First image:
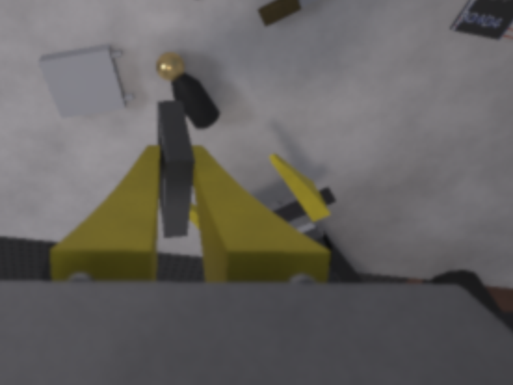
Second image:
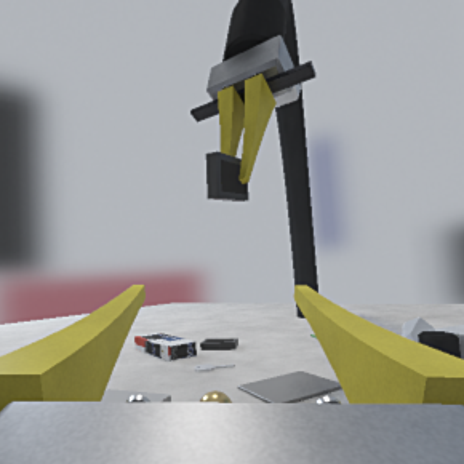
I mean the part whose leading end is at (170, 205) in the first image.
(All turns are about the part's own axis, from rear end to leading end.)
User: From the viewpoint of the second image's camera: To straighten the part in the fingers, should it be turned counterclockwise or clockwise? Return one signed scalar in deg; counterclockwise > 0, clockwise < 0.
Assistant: 6.3
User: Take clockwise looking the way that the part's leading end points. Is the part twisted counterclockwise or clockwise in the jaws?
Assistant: counterclockwise
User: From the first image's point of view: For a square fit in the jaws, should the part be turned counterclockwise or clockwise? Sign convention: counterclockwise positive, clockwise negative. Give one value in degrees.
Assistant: -6.3
